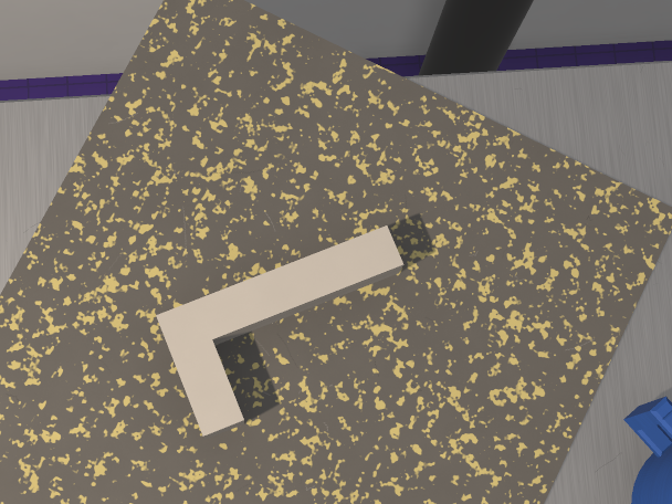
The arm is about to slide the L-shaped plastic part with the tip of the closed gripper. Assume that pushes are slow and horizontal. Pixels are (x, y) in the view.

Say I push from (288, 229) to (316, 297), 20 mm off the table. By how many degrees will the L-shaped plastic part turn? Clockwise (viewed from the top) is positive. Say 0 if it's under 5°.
19
